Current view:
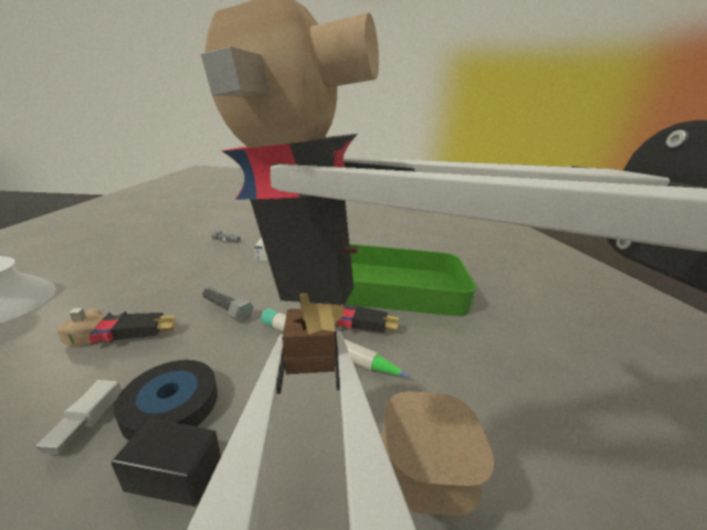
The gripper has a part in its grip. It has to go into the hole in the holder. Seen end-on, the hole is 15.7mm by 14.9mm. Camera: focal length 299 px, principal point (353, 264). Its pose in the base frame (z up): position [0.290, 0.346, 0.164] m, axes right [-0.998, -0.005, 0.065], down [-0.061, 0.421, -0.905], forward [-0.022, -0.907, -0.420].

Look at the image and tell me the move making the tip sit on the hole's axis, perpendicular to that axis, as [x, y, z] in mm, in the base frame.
[11.5, -42.9, -0.3]
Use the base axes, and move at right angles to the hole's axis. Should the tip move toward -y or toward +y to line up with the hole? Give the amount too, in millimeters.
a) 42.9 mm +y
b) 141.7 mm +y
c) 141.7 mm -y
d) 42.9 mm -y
d
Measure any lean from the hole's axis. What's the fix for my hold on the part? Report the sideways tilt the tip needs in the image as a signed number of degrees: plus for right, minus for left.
-7.8°
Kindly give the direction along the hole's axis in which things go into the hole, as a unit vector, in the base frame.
[-0.05, -0.01, -1.00]
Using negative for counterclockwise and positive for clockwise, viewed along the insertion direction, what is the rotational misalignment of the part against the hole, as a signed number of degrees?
+22.4°
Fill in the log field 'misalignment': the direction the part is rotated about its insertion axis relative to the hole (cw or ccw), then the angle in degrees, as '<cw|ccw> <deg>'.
cw 22.4
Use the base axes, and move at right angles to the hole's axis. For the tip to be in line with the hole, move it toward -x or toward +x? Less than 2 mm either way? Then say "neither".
+x
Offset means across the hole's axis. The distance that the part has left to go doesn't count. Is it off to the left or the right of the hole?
right
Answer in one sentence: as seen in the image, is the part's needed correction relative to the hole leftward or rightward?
Its needed correction is leftward.
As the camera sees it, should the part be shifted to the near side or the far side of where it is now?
the far side
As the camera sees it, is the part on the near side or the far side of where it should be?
the near side
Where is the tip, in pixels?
(323, 322)
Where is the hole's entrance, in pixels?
(309, 320)
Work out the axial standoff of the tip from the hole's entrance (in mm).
30.6 mm
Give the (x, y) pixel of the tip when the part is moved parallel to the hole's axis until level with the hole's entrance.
(325, 394)
